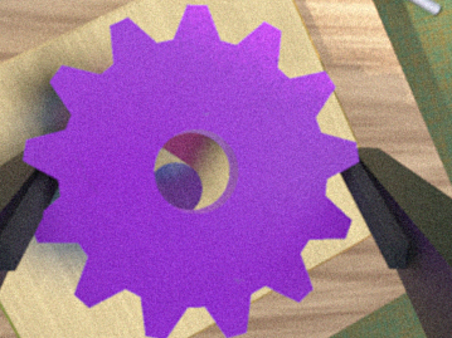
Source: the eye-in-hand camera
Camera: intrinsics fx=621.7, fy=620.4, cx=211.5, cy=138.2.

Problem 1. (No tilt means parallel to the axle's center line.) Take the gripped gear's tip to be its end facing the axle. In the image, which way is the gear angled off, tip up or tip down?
Tip down
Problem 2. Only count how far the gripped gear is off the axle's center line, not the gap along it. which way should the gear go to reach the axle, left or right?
left
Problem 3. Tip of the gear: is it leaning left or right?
Right.
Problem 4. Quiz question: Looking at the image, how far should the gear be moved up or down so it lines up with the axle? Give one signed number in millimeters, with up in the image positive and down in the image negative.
-5.1 mm
